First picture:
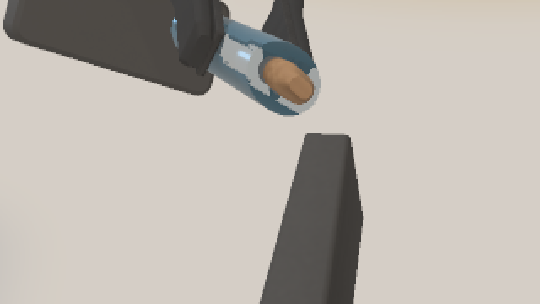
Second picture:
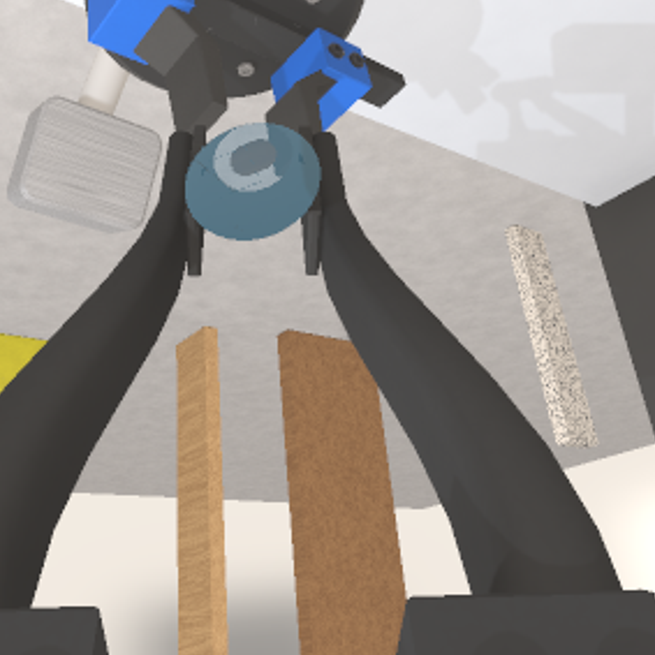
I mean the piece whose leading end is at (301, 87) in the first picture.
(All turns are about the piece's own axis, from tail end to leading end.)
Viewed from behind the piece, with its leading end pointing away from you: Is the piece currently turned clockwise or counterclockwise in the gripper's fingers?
counterclockwise

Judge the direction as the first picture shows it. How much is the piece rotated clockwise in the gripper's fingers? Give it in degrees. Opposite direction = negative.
21

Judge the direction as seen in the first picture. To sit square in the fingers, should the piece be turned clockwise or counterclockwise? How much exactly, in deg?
counterclockwise, 21°

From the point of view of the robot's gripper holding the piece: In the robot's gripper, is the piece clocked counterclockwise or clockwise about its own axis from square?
counterclockwise
